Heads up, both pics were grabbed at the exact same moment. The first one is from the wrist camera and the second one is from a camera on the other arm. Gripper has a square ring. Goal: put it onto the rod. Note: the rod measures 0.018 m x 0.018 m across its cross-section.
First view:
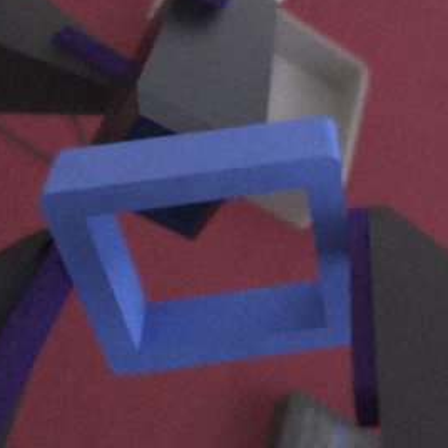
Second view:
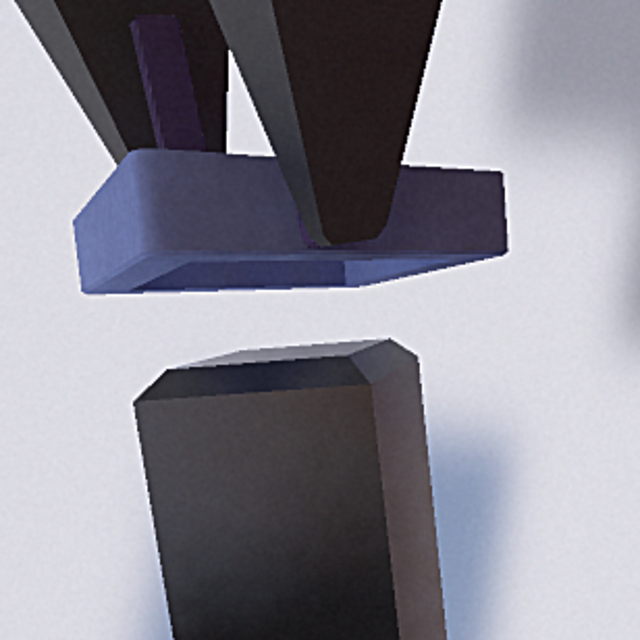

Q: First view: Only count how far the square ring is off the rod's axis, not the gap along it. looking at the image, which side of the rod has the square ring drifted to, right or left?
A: right

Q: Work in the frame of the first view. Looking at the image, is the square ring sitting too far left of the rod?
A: No

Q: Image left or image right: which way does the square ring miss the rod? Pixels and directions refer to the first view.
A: Image right

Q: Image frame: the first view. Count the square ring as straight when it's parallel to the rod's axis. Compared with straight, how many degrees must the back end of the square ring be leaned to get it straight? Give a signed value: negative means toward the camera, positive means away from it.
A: -2°

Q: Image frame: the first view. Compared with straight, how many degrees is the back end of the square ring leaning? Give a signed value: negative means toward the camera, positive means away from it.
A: +2°

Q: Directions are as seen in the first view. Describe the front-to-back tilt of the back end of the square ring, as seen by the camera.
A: Leaning away from the camera

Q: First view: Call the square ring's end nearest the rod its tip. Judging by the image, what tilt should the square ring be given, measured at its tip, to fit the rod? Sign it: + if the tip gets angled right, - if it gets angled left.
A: 4°

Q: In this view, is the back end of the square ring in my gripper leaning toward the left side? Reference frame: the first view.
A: No
